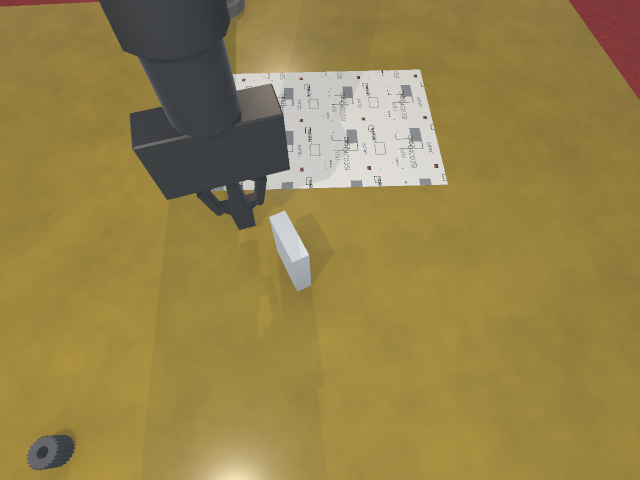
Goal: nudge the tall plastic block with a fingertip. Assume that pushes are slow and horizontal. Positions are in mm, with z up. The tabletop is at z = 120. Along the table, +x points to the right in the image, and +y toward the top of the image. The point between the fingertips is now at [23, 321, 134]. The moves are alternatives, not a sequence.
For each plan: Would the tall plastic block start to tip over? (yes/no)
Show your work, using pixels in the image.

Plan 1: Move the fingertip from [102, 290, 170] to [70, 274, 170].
Center of mass: [291, 253]
Path: [318, 233] to [285, 248]
The push is 50 mm up, and the edge of the base is 8 mm past the center of mass.
Tipping takes table friction over about 0.2, and most tables have more.
Answer: yes

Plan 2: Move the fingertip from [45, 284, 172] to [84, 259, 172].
Center of mass: [291, 253]
Path: [258, 237] to [299, 262]
The push is 52 mm up, and the edge of the base is 9 mm past the center of mass.
Tipping takes table friction over about 0.2, and most tables have more.
Answer: yes
